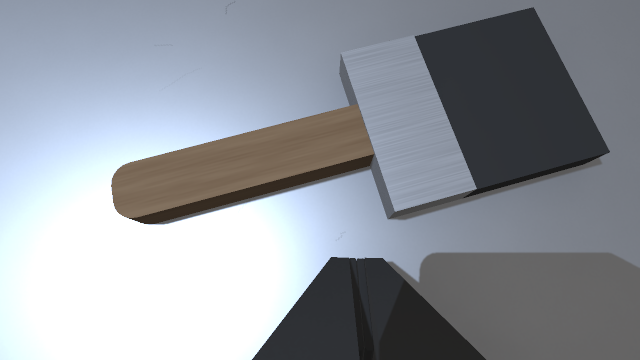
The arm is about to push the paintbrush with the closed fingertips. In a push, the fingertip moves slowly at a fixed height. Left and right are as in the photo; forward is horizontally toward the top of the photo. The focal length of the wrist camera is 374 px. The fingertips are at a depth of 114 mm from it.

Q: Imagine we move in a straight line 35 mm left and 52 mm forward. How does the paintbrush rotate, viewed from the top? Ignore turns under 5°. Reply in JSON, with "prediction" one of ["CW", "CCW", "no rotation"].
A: {"prediction": "CW"}

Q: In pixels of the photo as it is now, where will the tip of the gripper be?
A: [248, 115]

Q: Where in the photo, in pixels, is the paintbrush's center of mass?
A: [393, 127]
